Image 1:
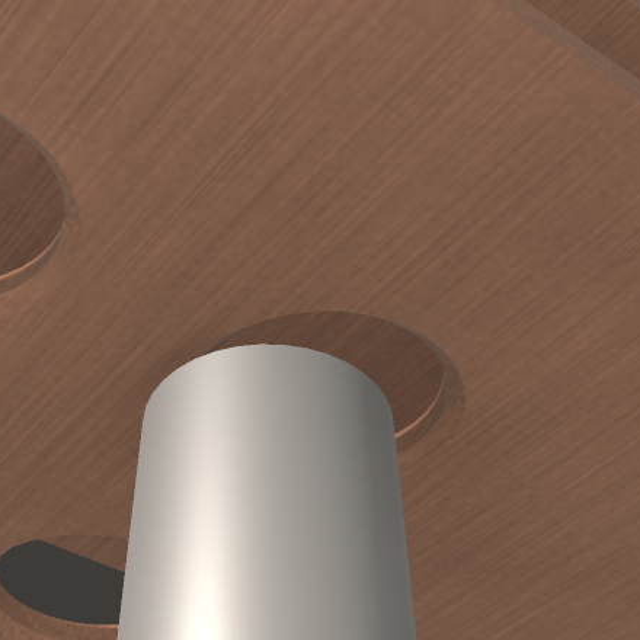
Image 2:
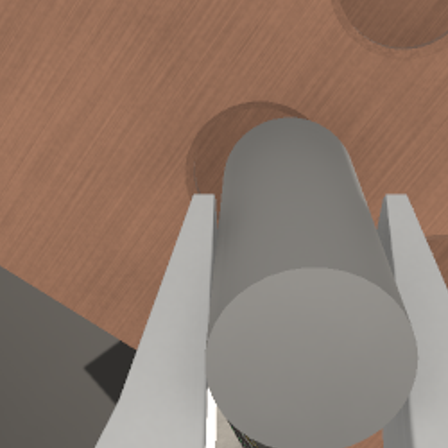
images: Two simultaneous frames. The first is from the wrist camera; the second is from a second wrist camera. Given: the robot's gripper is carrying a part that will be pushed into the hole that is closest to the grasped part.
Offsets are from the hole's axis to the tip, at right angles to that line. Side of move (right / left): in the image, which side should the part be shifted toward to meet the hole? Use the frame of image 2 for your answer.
Left
